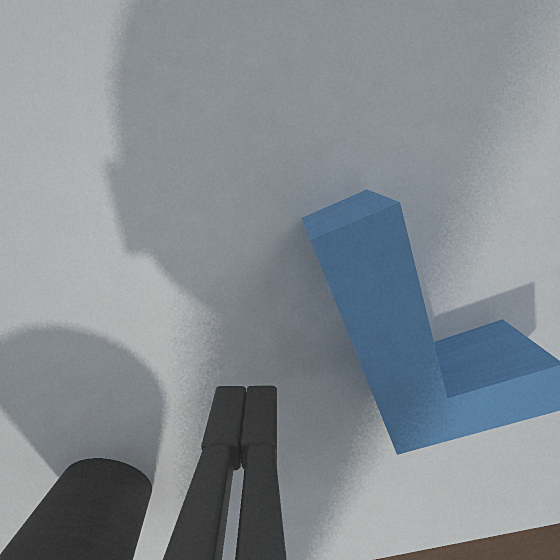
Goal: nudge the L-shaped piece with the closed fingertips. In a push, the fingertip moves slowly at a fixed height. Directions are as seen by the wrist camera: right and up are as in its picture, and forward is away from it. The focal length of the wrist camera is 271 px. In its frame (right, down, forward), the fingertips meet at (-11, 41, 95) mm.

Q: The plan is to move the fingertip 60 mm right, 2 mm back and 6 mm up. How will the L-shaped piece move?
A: It slides, and turns counterclockwise by about 30° (seen from above).

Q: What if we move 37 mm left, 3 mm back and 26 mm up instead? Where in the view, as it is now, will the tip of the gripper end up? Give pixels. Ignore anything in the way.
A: (136, 324)

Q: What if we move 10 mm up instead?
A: (247, 369)
